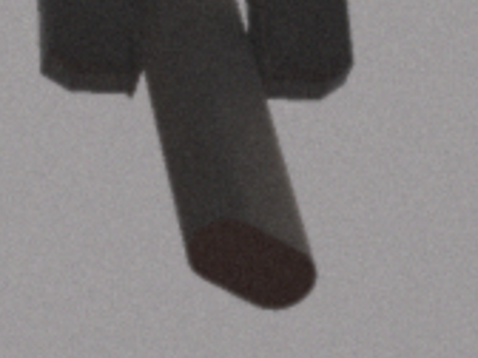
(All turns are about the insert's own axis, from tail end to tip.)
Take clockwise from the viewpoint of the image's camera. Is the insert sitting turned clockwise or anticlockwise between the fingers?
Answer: Clockwise
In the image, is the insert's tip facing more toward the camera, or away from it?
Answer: Toward
